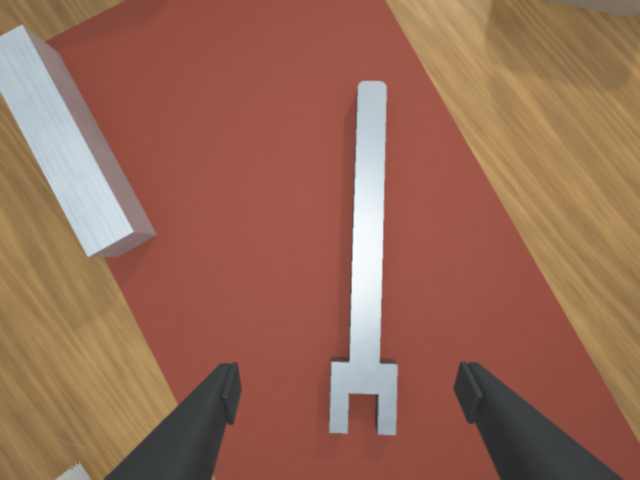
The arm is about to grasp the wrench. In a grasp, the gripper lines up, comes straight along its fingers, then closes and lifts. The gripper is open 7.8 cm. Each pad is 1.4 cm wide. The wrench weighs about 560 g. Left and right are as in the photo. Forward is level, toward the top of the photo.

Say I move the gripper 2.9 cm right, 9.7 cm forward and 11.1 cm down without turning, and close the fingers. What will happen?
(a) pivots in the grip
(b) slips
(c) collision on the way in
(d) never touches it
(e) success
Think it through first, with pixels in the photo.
Open fingertips: [320, 181] and [429, 181]
Their height above the table: 1.2 cm
Way in: clear.
The fingers overlap it by 0.4 cm from their tips.
Width at the pads: 2.0 cm
Once gripped, the pads press on it about 5° from head-on.
Weight: about 560 g
Center of mass: [366, 268]
That's more twist than the pads can resist.
Answer: a

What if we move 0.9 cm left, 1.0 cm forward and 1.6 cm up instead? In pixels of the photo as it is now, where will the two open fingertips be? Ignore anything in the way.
[199, 363] and [447, 362]

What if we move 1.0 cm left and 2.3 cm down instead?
[231, 356] and [411, 355]

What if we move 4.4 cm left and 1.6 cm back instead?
[116, 421] and [333, 420]
